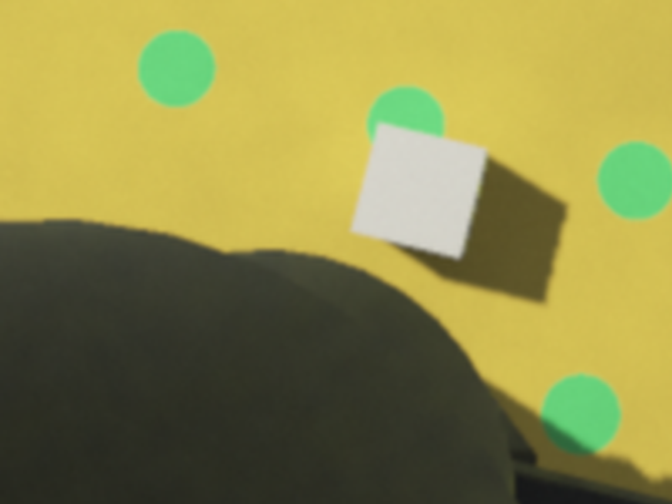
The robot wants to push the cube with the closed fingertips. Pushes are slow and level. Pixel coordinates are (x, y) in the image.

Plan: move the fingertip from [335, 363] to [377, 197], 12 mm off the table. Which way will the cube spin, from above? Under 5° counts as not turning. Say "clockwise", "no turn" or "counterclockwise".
clockwise
